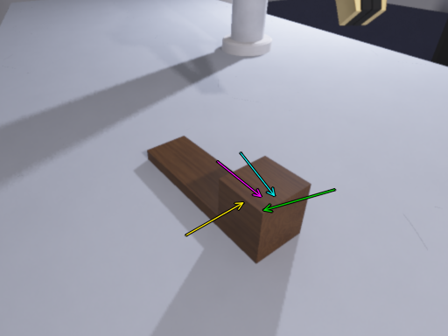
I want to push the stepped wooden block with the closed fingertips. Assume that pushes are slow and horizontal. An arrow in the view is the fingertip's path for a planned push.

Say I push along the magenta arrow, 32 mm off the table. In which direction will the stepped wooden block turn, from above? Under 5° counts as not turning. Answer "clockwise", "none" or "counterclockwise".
none
